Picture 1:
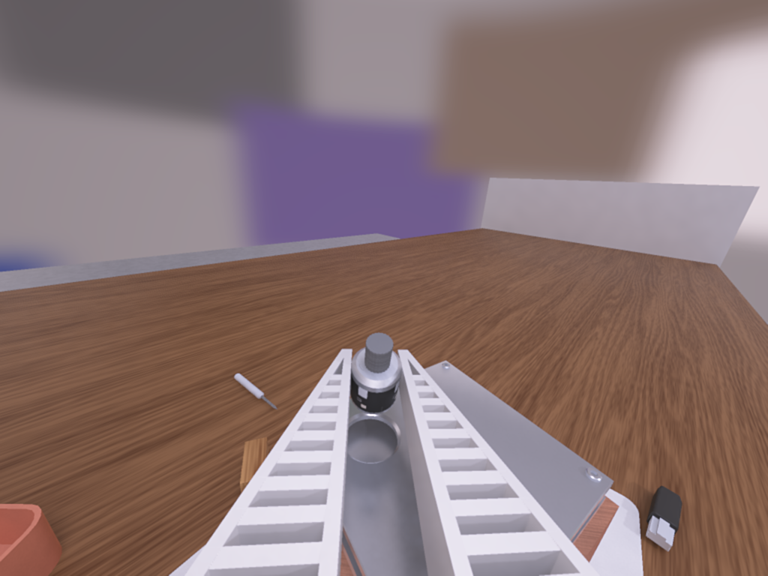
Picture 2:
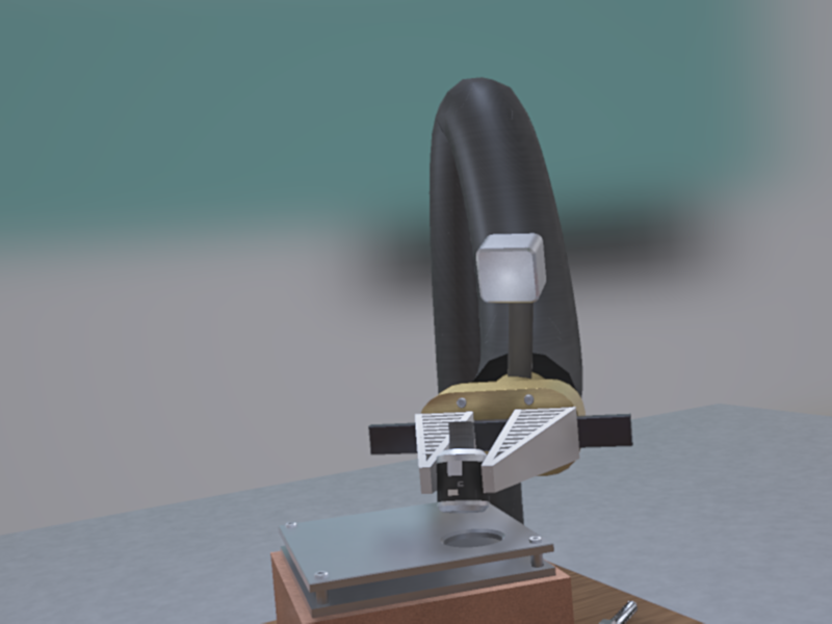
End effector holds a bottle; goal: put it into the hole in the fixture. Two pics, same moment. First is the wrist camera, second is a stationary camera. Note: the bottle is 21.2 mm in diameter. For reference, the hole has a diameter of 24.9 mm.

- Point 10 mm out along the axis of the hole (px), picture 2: (470, 514)
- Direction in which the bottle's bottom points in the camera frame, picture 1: [-0.09, 0.78, 0.62]
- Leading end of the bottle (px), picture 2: (463, 511)
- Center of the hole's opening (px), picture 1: (370, 434)
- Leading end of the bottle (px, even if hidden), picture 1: (373, 394)
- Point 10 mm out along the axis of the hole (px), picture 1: (371, 417)
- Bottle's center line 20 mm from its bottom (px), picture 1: (376, 368)
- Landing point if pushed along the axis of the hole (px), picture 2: (466, 544)
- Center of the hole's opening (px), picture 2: (472, 537)
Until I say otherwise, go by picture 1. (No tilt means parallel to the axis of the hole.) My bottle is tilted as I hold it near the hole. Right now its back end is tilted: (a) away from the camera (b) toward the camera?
b
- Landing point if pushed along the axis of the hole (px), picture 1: (371, 417)
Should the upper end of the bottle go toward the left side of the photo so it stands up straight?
Yes
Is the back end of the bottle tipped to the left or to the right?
right
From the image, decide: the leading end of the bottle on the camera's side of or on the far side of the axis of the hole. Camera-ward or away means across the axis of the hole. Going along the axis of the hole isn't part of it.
Far side
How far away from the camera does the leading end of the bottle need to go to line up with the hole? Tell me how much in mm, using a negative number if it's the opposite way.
-10
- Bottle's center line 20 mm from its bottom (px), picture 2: (462, 462)
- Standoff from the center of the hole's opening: 14 mm
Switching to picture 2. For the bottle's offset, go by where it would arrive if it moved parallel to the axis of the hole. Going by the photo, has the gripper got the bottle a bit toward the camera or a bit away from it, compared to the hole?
A bit toward the camera, 9 mm.
